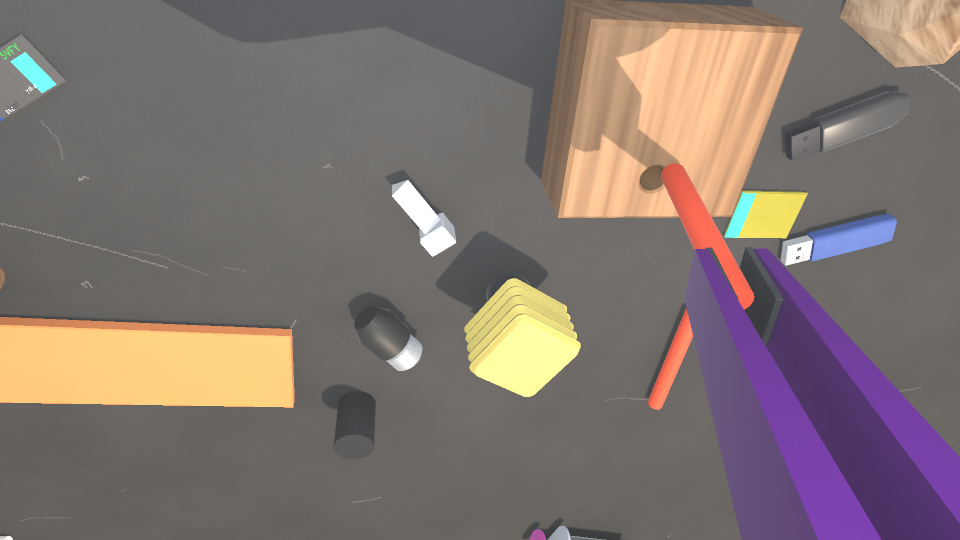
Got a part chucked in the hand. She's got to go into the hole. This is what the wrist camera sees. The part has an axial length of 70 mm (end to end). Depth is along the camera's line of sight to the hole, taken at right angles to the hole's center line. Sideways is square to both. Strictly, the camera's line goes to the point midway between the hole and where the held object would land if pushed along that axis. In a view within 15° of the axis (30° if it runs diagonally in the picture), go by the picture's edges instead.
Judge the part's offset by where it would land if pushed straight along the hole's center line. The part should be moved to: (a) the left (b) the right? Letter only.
a
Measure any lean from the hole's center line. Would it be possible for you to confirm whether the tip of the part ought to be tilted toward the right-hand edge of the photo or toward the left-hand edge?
It ought to be tilted toward the left-hand edge.
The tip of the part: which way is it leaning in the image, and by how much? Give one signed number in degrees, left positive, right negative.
-7°
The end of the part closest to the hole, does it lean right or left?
It leans right.
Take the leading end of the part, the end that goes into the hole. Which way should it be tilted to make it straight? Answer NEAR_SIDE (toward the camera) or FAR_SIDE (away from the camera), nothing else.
NEAR_SIDE
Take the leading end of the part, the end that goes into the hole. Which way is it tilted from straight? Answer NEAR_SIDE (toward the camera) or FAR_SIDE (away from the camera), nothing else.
FAR_SIDE
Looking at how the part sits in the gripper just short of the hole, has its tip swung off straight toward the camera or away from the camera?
Its tip has swung 7° away from the camera.
